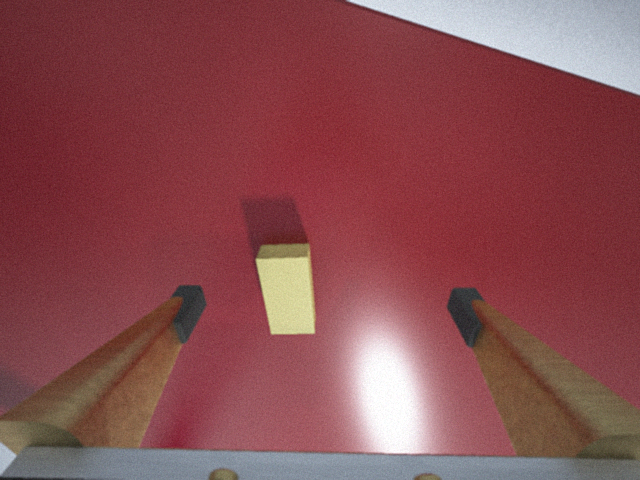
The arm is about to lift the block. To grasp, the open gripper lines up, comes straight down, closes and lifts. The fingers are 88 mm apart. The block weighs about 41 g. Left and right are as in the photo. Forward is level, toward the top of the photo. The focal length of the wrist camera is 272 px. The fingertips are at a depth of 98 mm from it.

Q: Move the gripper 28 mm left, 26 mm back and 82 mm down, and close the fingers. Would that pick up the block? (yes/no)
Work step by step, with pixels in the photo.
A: Open fingertips: (219, 241) and (349, 242)
Their height above the table: 11 mm
Way in: clear.
Between the pads: nothing. They close 4 mm to the side of it.
Answer: no
